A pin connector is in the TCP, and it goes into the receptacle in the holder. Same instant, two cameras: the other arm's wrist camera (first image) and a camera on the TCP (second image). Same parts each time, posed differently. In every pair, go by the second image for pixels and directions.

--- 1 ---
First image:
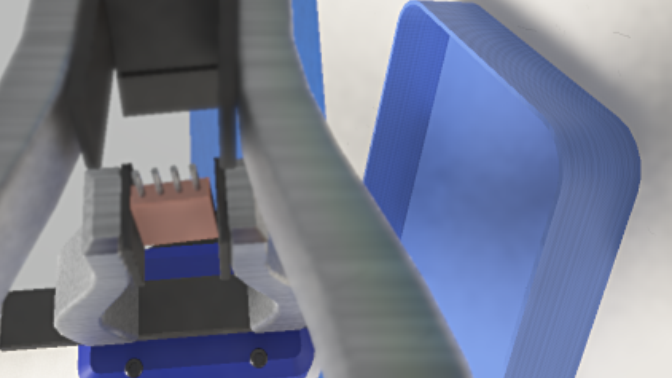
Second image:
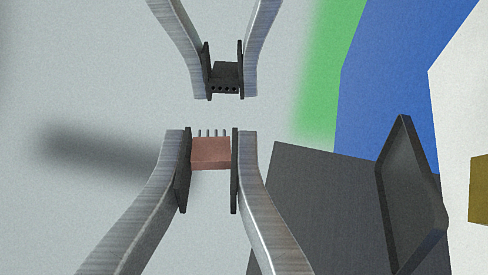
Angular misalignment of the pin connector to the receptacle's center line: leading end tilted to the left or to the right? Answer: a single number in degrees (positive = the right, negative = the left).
-5
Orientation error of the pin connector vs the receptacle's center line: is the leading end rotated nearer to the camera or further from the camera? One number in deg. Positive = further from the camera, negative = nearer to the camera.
-4
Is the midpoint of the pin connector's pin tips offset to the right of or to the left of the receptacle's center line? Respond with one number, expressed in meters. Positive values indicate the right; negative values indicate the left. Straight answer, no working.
-0.002
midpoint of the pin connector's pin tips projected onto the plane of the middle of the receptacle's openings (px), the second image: (216, 103)
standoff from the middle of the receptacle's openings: 0.028 m

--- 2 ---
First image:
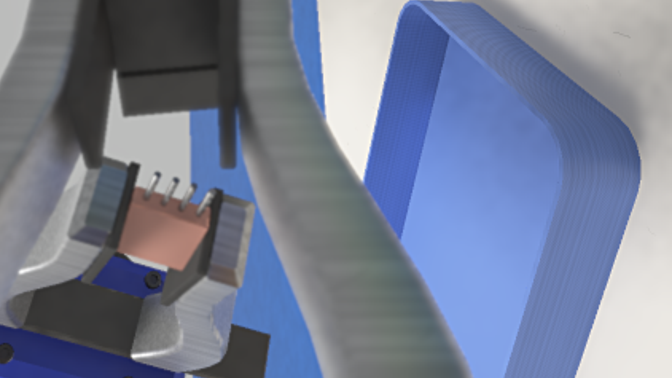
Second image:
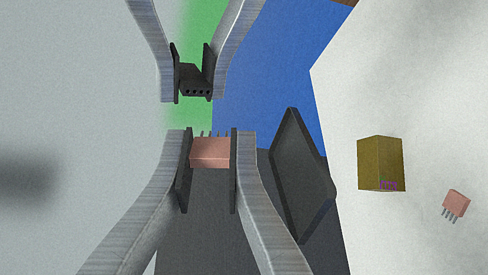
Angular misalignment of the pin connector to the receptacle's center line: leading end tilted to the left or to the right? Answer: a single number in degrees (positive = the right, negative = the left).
22
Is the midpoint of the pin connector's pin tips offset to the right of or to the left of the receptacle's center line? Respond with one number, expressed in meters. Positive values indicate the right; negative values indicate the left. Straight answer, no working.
-0.001
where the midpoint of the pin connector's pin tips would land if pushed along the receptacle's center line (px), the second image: (197, 103)
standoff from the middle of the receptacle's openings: 0.029 m

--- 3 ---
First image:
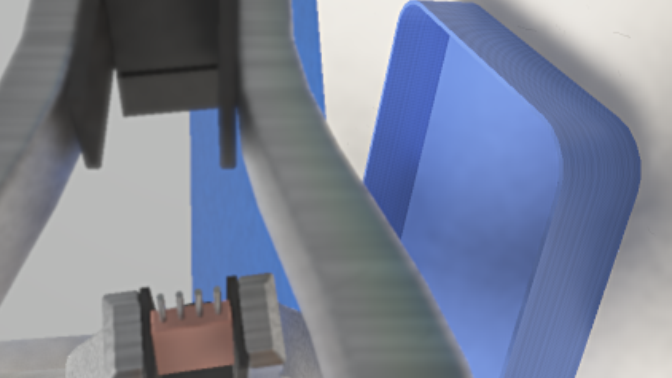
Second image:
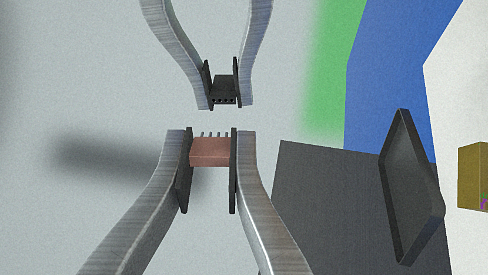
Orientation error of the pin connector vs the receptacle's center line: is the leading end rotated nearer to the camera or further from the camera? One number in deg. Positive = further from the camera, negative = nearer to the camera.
3
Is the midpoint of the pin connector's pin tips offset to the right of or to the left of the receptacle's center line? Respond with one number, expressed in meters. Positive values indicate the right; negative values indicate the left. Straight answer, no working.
-0.002
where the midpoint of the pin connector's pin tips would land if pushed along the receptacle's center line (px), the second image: (221, 92)
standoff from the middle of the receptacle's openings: 0.047 m

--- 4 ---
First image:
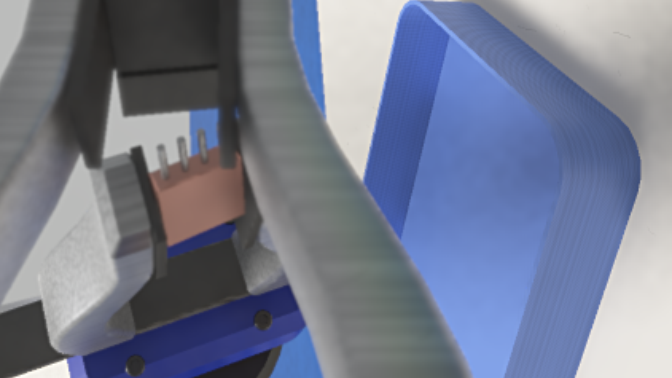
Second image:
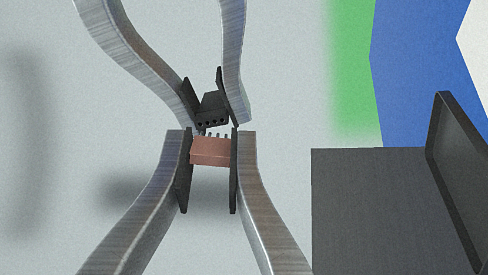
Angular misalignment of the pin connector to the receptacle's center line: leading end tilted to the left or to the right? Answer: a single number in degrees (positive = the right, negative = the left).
-1
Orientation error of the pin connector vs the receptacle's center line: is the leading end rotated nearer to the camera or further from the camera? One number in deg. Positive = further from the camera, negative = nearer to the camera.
2
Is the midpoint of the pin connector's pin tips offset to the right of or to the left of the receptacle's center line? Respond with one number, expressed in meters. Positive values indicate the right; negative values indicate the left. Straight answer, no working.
0.002
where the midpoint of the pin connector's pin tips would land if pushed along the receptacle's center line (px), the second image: (216, 123)
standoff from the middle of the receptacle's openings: 0.010 m
